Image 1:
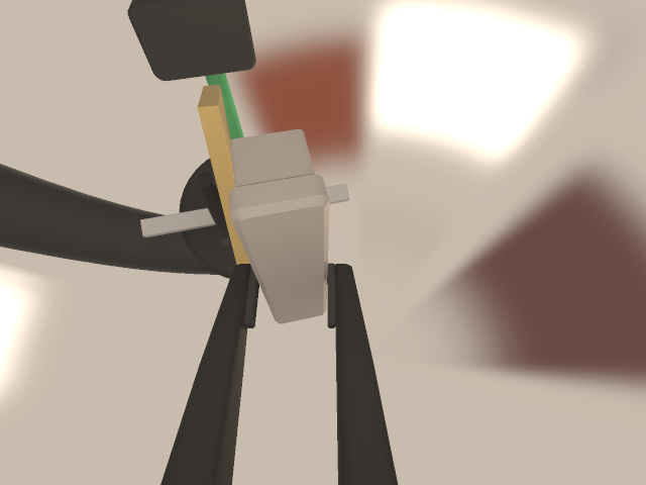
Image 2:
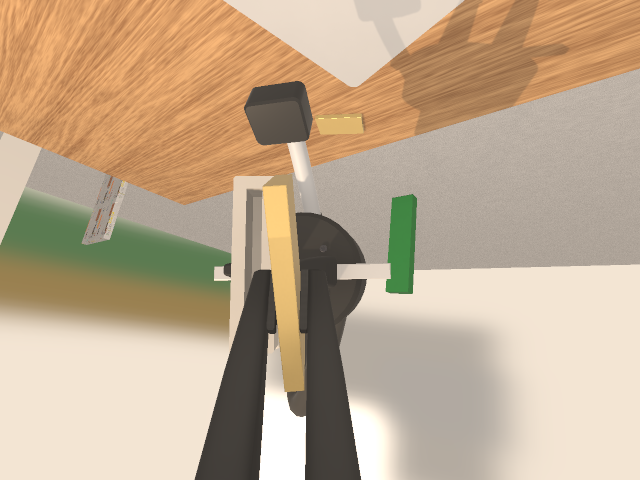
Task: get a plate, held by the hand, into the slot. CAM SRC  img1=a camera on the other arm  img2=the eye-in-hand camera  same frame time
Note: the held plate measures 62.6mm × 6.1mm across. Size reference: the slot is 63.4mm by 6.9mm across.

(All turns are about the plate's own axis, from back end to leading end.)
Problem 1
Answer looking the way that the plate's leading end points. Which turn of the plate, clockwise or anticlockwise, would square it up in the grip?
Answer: clockwise

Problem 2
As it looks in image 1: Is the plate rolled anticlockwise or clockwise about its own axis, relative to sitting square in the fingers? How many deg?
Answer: 3° clockwise

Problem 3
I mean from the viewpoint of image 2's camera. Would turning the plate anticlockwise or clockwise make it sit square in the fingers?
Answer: clockwise

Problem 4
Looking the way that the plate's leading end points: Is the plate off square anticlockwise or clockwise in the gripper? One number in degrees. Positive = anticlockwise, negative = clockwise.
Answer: 3
